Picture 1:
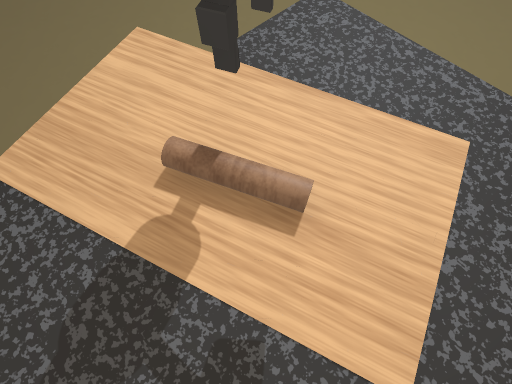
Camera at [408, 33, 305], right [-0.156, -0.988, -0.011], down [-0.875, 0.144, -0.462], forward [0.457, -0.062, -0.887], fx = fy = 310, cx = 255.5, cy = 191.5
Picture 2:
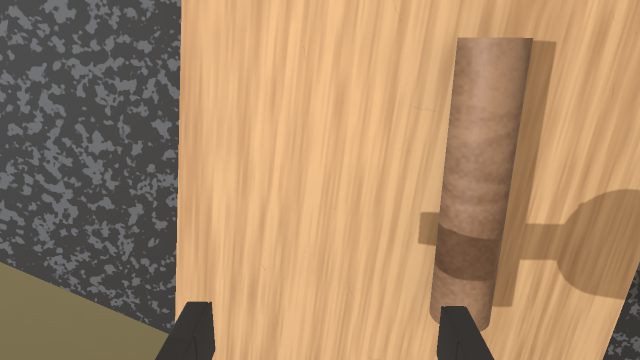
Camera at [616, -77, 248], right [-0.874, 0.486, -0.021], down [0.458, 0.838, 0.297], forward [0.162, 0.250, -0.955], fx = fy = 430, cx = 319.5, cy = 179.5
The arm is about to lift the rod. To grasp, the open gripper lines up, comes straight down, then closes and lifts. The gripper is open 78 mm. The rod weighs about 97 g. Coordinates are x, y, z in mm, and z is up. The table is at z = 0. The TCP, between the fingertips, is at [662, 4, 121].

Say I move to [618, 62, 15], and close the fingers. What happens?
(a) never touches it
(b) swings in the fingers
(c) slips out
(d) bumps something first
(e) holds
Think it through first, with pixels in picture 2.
Open fingertips: [374, 259] and [504, 261]
Their height above the table: 15 mm
Way in: clear.
The fingers overlap it by 21 mm from their tips.
Width at the pads: 36 mm
Once gripped, the pads press on it head-on.
Weight: about 97 g
Center of mass: [474, 190], 45 mm horizontally from the middle of where it's gripped
The pads can hold that.
Answer: e
